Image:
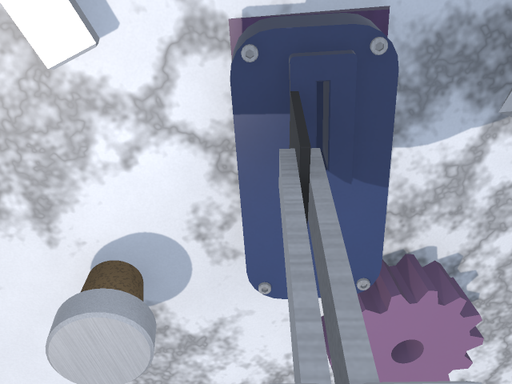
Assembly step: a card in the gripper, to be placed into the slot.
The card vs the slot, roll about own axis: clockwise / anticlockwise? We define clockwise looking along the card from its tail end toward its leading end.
clockwise
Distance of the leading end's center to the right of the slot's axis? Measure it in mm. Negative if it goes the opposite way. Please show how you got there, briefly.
Leading end at [293, 134], slot at [322, 128]
Gap along the axis ≈ 0.4 mm
Pushed straight in, it lands at [293, 134]
Its miss has a component of 29.8 px to the left
Scale that way ≈ 3.83 px/mm
Offset = 29.8 / 3.83 = 7.8 mm
Final answer: -7.8
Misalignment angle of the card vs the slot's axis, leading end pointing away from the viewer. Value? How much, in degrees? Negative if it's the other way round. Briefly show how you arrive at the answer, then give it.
If it were straight, the card would be seen about 24° from end-on
It's seen about 25° from end-on
Its tail end leans 25 - 24 = 1° away from the viewer, so its leading end points toward the viewer
Final answer: -1
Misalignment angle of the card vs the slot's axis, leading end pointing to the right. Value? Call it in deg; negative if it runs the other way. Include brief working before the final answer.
Leading end at [293, 134]
30 mm back along its center line: [302, 194]
If it were straight, that would be at [302, 191]
The difference has a component of 0.1 px to the right
At about 4.76 px/mm, that's 0.1 / 4.76 = 0.0 mm
Its tail end leans asin(0.0 / 30) = 0° that way
Final answer: 0
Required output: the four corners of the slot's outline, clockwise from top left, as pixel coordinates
[316, 82], [329, 81], [327, 170], [316, 170]
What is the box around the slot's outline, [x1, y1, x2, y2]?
[316, 81, 329, 170]
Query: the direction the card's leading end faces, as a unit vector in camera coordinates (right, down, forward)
[0.00, -0.52, 0.85]
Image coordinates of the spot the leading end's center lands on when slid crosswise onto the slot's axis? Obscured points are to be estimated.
[322, 129]
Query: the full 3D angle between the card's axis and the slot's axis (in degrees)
1°
